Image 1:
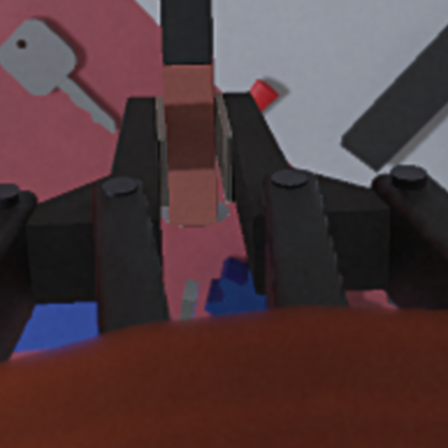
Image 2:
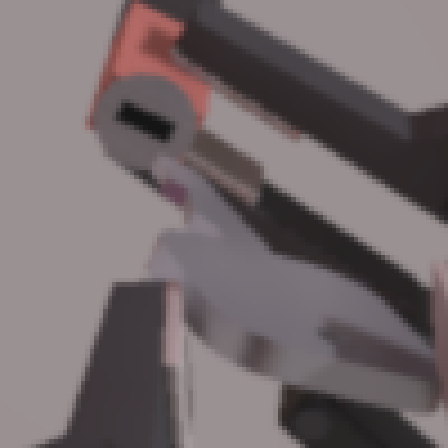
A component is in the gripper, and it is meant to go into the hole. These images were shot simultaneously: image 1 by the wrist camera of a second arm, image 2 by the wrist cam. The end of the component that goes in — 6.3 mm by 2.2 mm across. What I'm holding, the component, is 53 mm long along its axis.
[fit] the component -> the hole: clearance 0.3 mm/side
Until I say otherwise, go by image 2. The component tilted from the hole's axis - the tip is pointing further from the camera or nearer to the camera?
Further

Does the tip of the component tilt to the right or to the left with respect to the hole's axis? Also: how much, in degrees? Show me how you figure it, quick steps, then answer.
Tip at (162, 165)
50 mm back along its center line: (338, 365)
If it were straight, that would be at (122, 382)
The difference has a component of 209.7 px to the right
At about 11.54 px/mm, that's 209.7 / 11.54 = 18.2 mm
Its rear end leans asin(18.2 / 50) = 21° that way, so its tip points to the left
Answer: Left, 21 deg

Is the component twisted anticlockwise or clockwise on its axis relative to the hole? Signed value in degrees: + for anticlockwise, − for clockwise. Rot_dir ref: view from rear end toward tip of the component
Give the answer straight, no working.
3

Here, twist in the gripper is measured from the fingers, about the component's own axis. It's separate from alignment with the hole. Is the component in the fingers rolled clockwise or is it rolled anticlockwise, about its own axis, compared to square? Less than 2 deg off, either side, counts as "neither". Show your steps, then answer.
Across its tip, its midline runs from (158, 174) to (165, 156)
Square in the fingers, that would run from (163, 174) to (161, 156)
So it's rolled about 28° clockwise
Answer: Clockwise

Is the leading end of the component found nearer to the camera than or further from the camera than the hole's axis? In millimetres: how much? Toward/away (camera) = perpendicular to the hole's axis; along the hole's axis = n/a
Further, 0.2 mm

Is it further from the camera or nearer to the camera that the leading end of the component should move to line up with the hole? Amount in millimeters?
Nearer, 0.2 mm
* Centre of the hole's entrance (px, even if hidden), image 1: (194, 211)
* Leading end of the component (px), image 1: (192, 280)
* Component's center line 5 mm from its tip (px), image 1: (188, 308)
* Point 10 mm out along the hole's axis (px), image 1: (196, 262)
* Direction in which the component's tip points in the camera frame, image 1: [0.16, -0.98, 0.08]
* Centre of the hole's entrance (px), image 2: (145, 121)
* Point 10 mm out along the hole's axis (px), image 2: (138, 152)
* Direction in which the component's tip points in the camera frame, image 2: [-0.32, -0.36, 0.88]
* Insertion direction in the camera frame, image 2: [0.06, -0.38, 0.92]
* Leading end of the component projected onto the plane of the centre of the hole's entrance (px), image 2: (168, 128)
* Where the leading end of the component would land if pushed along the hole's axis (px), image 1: (190, 218)
